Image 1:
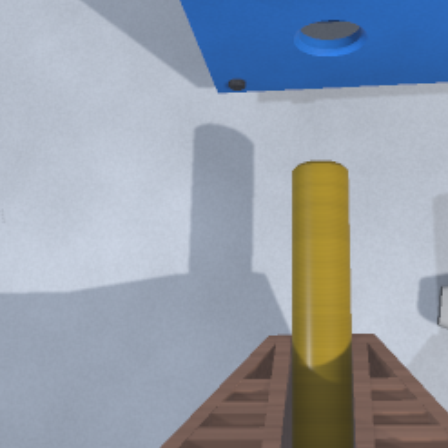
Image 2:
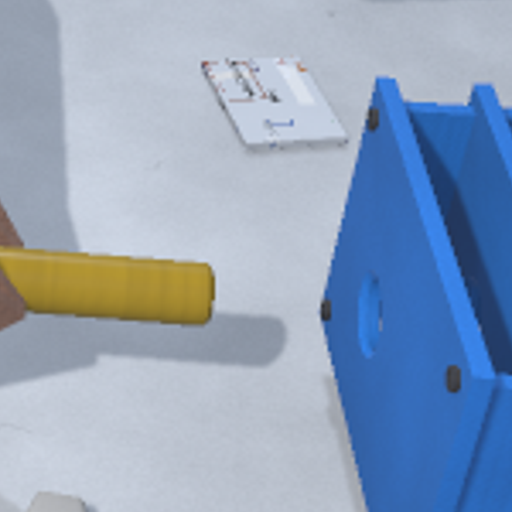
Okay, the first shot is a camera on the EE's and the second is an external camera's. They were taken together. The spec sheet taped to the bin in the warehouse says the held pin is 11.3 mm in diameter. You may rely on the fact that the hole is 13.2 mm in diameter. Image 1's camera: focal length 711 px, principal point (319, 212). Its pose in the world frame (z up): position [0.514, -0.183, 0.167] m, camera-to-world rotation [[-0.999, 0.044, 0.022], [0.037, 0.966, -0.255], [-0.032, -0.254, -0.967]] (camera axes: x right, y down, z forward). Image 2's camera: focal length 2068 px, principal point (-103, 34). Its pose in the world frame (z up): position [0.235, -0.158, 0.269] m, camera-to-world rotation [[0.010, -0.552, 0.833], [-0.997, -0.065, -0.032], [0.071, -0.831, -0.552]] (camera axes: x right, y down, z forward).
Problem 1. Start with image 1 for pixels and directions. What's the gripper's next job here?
Shift the held pin 3.2 mm to the right and 0.7 mm toward the viewer. Then push it straight in.
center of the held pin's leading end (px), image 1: (320, 167)
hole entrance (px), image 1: (330, 39)
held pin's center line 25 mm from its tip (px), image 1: (321, 292)
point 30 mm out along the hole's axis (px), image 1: (336, 176)
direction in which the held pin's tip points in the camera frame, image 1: [-0.01, -0.97, 0.25]
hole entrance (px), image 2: (369, 313)
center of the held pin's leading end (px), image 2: (210, 295)
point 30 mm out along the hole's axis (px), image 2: (200, 303)
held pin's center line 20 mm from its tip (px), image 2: (97, 286)
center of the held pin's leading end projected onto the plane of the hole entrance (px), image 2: (365, 304)
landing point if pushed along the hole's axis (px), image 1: (315, 41)
